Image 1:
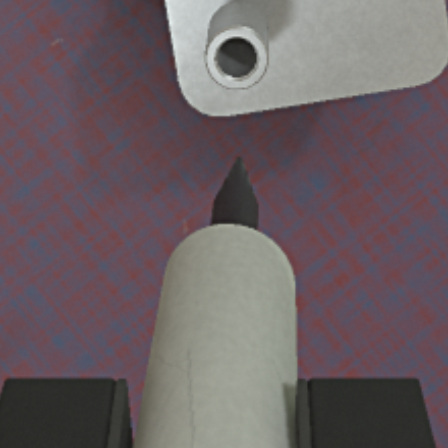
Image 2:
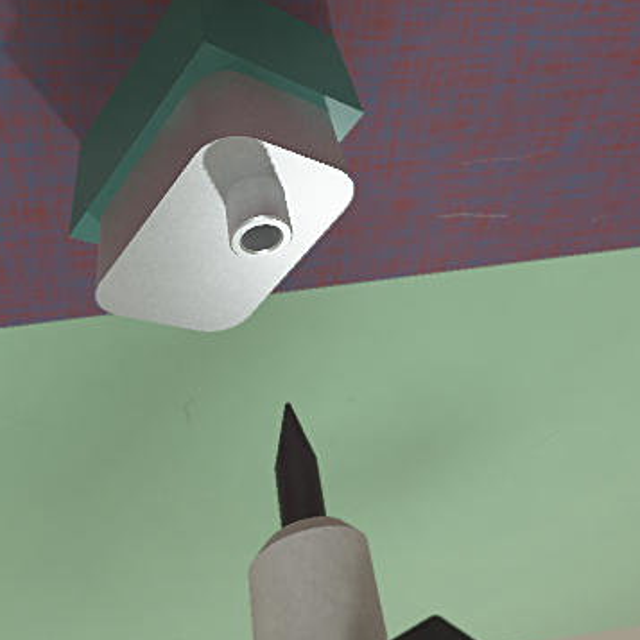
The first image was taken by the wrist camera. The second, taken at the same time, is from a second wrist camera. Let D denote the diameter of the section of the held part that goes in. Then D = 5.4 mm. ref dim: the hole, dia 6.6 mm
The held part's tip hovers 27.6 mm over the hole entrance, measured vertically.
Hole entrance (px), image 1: (236, 58)
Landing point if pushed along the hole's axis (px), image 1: (243, 53)
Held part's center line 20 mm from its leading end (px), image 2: (311, 571)
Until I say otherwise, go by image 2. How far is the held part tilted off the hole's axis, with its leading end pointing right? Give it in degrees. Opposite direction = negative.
1
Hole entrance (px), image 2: (261, 239)
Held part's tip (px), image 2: (287, 404)
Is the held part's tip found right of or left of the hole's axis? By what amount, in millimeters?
Left, 0.2 mm
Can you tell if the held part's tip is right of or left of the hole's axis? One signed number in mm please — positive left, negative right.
0.2
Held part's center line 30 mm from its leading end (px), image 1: (220, 396)
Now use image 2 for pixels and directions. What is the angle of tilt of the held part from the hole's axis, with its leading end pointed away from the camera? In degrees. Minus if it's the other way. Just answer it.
4
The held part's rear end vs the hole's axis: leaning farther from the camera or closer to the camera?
Closer
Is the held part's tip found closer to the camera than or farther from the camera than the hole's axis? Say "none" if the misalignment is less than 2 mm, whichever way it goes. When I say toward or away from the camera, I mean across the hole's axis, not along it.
none
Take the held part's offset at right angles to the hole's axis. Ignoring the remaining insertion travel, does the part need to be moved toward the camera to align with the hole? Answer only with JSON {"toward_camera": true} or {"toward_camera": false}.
{"toward_camera": true}
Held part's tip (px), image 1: (239, 159)
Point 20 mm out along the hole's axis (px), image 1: (232, 131)
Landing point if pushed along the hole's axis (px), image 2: (261, 245)
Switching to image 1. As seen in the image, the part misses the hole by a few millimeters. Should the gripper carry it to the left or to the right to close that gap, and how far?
To the left, 1.1 mm
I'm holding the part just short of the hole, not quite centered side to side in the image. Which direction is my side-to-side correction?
Leftward.
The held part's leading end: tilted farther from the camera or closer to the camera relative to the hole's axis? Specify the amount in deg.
Closer, 4 degrees
